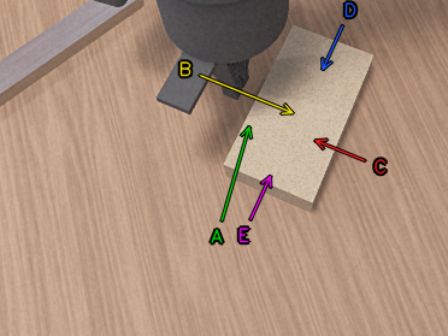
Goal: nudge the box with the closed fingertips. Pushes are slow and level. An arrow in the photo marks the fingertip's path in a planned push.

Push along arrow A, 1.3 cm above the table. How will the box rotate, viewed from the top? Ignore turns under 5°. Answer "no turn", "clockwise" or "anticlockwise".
clockwise
